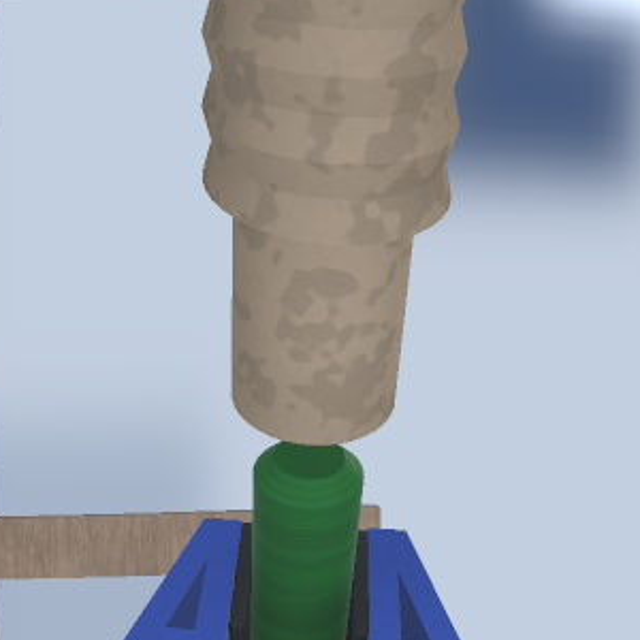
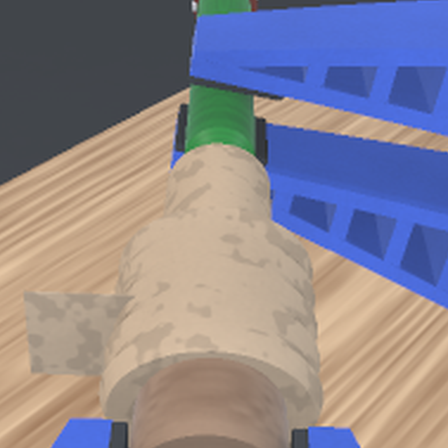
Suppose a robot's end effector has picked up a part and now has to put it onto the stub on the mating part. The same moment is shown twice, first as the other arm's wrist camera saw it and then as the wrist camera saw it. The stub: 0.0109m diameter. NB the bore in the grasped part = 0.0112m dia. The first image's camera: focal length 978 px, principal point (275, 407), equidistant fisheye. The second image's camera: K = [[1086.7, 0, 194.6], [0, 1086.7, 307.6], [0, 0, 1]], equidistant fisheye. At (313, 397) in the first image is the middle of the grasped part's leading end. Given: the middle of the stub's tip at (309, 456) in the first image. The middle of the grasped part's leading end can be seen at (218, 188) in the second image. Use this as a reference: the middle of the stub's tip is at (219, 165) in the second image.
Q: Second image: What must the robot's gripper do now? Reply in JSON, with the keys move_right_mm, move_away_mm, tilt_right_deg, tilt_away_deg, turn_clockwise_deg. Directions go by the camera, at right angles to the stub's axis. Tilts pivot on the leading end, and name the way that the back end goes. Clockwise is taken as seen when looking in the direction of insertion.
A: {"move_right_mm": 0.0, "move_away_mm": 0.0, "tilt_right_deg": 0, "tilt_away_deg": 0, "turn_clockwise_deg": 0}
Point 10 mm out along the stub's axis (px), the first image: (314, 369)
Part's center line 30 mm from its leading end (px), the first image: (331, 78)
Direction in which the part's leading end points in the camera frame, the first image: [-0.03, 0.81, 0.59]
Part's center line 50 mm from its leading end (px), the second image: (210, 423)
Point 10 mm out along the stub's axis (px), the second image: (218, 199)
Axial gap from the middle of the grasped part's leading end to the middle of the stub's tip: 7.0 mm
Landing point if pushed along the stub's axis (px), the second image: (219, 165)
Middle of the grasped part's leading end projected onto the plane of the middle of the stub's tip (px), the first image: (309, 456)
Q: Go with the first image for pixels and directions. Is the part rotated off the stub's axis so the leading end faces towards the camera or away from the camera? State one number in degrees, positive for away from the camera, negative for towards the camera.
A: 0.0
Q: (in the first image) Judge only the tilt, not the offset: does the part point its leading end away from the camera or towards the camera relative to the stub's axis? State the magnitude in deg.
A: 0.0°
